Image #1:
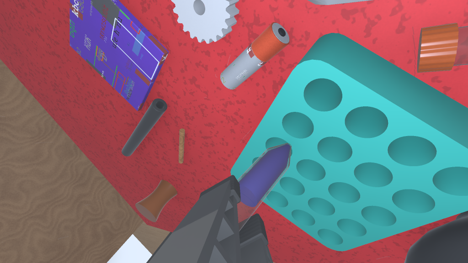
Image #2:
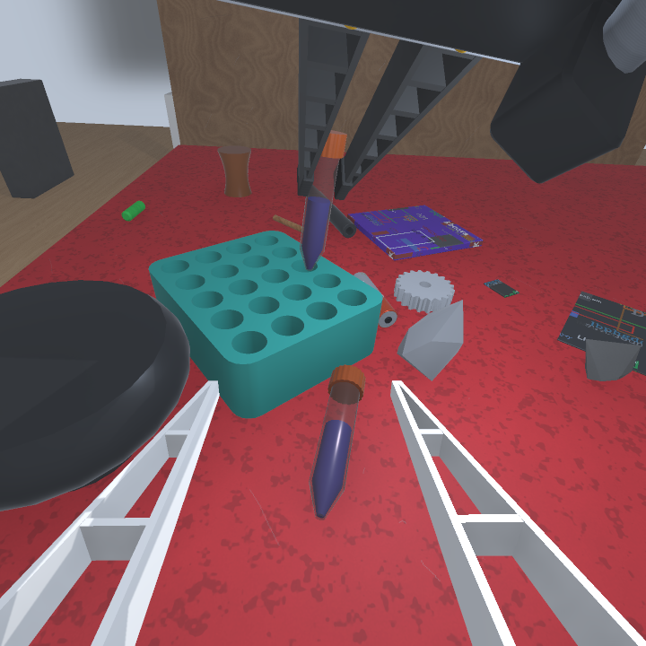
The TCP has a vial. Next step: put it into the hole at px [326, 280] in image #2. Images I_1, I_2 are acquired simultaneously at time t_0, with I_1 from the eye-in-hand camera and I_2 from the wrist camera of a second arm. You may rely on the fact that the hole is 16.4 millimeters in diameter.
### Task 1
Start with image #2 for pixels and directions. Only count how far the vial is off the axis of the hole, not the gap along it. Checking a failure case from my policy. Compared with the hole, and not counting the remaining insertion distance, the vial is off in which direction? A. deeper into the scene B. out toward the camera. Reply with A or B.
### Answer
A
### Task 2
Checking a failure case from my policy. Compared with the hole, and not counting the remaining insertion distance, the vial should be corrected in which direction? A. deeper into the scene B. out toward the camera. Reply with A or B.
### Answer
B
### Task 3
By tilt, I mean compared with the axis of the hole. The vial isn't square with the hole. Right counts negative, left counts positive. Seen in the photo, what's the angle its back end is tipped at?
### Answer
-6°
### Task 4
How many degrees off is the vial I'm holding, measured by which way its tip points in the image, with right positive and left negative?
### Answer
-6°
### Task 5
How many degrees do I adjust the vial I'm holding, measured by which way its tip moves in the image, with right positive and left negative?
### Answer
6°
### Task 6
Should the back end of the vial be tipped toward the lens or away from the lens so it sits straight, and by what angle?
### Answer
Toward the lens, 6°
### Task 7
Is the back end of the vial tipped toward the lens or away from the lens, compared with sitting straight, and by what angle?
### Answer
Away from the lens, 6°
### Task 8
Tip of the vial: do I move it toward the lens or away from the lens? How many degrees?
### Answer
Away from the lens, 6°
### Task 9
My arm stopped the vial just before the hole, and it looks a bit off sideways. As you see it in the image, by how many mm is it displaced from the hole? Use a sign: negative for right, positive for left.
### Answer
+11.0 mm
